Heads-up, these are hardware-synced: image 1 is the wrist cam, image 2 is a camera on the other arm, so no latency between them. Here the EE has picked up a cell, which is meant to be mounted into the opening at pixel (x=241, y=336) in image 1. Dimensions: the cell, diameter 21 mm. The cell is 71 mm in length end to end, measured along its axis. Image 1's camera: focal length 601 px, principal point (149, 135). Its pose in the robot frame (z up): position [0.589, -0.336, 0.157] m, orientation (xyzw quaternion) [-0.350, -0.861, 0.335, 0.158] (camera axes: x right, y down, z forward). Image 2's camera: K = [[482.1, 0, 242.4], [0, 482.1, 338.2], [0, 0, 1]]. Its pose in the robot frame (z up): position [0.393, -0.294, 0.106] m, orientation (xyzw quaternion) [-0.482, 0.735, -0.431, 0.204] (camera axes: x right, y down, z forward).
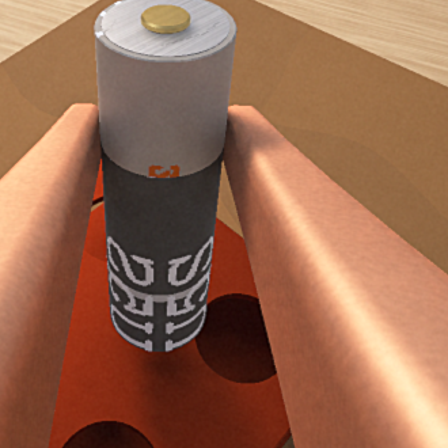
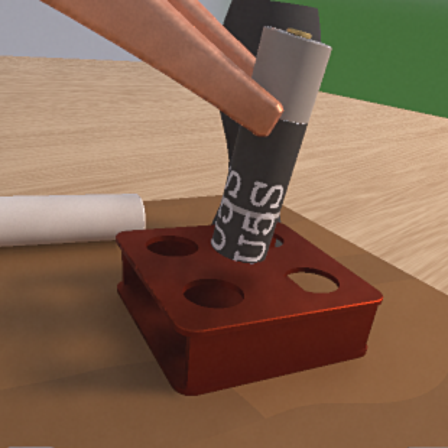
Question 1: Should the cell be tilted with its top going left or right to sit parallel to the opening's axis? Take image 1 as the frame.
Right
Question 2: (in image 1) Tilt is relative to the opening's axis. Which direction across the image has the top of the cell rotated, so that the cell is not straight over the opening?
Left
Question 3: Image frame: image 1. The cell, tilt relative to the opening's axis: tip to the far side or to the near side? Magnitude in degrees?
Near side, 7°
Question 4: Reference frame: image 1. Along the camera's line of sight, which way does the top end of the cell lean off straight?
Away from the camera
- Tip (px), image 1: (157, 309)
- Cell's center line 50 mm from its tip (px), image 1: (162, 130)
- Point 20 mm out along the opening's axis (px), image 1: (256, 292)
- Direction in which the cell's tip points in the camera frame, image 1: [-0.01, 0.78, 0.62]
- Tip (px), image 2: (238, 250)
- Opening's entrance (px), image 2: (213, 292)
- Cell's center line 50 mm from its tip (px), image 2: (278, 108)
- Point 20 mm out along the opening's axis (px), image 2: (218, 238)
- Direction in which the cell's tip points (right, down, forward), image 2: [-0.26, 0.80, 0.54]
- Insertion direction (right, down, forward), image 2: [-0.11, 0.83, 0.55]
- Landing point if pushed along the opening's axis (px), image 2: (235, 272)
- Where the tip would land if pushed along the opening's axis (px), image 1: (155, 328)
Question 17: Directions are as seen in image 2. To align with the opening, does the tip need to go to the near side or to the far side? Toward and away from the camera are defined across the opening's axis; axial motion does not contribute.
Near side
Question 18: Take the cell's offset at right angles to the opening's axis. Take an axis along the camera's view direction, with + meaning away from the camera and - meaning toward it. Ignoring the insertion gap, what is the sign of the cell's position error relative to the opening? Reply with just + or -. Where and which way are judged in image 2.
+
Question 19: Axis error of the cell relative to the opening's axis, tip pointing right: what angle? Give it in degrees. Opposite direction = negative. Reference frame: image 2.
-8
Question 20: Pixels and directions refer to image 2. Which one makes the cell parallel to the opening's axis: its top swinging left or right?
Left
